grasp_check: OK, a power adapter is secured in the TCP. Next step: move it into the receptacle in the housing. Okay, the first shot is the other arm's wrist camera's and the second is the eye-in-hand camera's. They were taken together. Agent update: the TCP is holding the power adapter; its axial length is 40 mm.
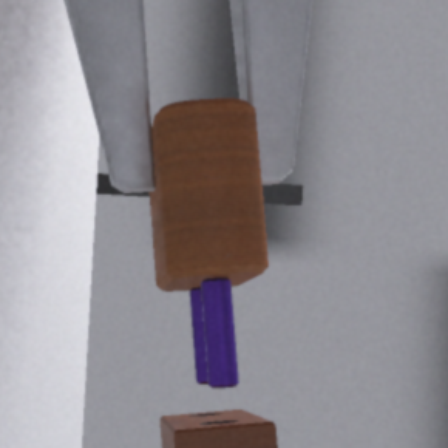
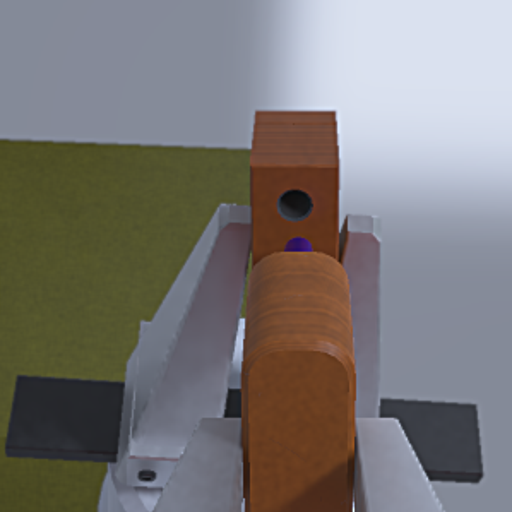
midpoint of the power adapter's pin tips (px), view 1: (216, 385)
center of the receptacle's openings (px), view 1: (211, 418)
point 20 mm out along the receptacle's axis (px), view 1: (201, 289)
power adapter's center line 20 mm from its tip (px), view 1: (206, 253)
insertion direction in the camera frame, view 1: [0.08, 0.99, -0.11]
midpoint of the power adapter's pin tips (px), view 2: (298, 299)
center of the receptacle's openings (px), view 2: (294, 257)
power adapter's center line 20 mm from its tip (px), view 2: (298, 371)
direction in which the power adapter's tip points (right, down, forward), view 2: [0.01, -0.40, 0.92]
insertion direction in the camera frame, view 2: [0.01, -0.40, 0.92]
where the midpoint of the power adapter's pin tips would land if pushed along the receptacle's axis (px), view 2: (298, 283)
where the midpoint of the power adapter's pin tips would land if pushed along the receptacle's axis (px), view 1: (219, 420)
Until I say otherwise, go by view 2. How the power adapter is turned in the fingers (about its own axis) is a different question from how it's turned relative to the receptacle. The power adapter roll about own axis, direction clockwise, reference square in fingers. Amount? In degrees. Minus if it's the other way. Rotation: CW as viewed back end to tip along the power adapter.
0
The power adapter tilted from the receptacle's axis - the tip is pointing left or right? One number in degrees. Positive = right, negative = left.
0
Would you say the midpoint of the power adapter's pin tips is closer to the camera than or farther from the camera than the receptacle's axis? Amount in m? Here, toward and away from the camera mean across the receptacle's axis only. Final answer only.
0.005 m farther
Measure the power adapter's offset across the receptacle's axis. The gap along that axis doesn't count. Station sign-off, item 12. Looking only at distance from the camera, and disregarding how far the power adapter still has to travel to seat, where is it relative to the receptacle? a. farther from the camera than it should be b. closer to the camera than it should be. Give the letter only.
a
